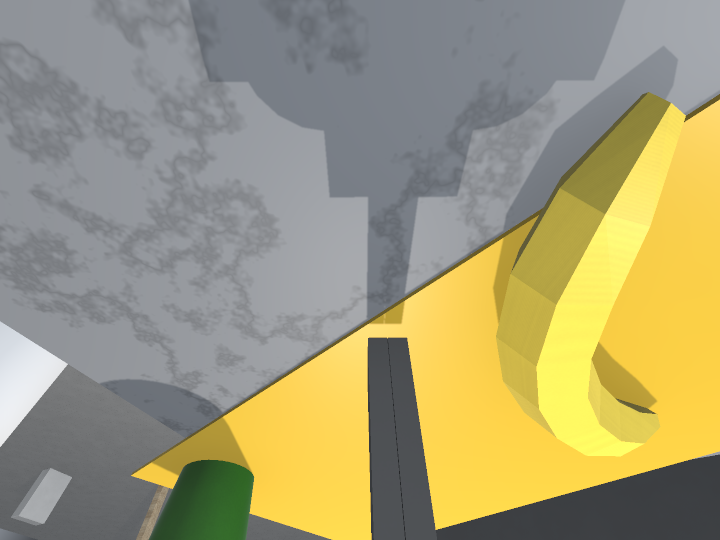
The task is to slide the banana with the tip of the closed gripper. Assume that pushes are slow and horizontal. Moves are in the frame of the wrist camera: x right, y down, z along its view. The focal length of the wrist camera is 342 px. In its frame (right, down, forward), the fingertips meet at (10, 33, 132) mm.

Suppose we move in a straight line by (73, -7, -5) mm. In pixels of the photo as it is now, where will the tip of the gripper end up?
(583, 340)

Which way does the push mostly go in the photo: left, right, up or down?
right

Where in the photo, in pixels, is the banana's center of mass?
(572, 360)

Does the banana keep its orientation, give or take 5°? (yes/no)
no

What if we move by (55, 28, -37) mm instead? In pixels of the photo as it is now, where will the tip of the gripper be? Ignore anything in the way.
(593, 487)
